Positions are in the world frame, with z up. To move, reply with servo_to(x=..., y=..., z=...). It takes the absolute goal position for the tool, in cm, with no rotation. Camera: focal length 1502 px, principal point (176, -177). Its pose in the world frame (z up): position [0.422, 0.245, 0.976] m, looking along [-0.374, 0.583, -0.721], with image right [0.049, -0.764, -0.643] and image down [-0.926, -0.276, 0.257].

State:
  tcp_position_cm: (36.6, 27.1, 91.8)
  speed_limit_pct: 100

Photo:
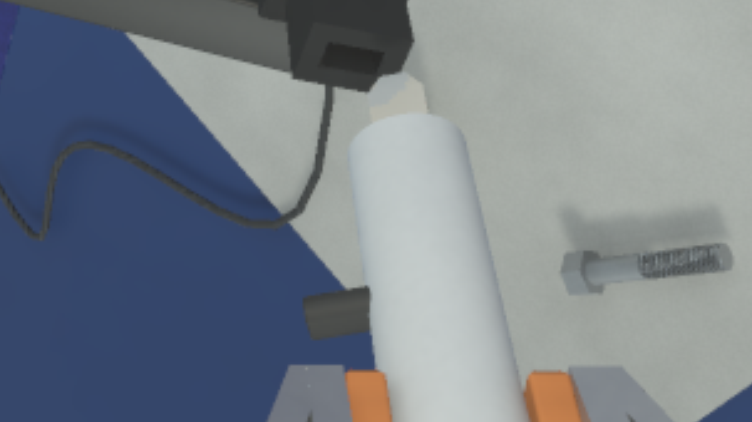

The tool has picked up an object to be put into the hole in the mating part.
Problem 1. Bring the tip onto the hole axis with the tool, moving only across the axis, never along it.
servo_to(x=36.6, y=27.3, z=92.0)
